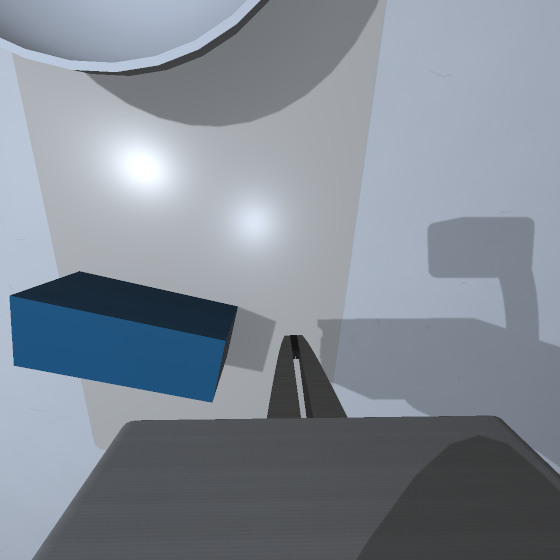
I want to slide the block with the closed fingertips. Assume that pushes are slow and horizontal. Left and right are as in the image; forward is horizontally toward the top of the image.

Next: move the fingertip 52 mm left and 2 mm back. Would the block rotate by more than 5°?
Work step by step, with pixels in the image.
The push goes from (293, 338) to (202, 341).
In the image, it goes mostly left.
The center of mass is at (141, 332). Projected to the push's height, it's at (125, 346).
The push's line passes through the center of mass.
Pushing left, through the center of mass, slides it with almost no turn.
Answer: No

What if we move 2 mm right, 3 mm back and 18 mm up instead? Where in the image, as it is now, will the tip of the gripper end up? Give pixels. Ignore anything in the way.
(300, 362)

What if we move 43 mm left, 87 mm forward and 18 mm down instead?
(213, 178)

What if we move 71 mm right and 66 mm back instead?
(399, 426)

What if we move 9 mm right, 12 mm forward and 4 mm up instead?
(309, 322)

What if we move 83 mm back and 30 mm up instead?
(294, 499)
